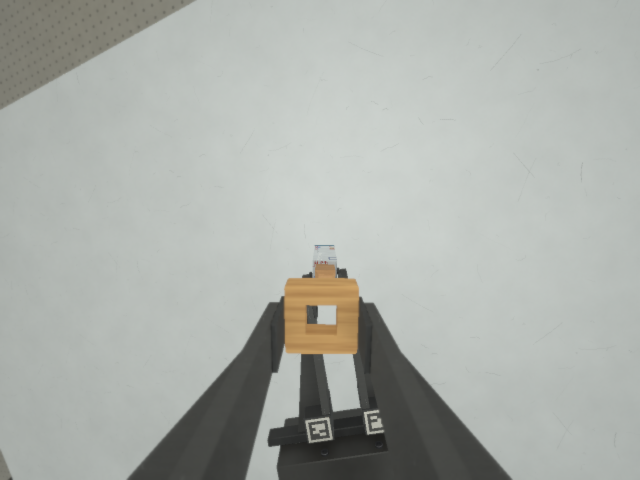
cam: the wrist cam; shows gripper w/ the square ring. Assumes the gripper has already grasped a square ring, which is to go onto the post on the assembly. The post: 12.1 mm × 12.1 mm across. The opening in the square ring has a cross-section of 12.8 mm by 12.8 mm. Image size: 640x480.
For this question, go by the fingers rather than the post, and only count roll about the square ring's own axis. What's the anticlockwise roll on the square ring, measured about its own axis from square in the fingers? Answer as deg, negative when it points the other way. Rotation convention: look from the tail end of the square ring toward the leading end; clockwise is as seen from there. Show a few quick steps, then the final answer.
Across its leading end, its midline runs from [287, 310] to [355, 310]
Square in the fingers, that would run from [287, 310] to [355, 310]
So it's rolled about 0°
Final answer: 0
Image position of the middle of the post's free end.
[325, 280]
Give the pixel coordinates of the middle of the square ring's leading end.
[321, 310]
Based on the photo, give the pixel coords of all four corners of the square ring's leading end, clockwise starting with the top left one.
[287, 277], [356, 278], [354, 342], [288, 341]
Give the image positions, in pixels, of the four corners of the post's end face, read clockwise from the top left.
[318, 274], [332, 274], [331, 287], [318, 287]
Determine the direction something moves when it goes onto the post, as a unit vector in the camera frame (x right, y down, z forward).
[0.01, -0.17, 0.98]
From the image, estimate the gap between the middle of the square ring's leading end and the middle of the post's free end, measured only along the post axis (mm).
46.1
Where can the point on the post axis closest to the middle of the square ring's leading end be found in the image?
[326, 313]
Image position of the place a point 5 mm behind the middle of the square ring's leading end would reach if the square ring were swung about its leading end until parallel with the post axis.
[321, 315]
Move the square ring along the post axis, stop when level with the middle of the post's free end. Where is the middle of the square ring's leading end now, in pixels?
[321, 278]
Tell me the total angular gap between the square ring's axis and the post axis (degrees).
0
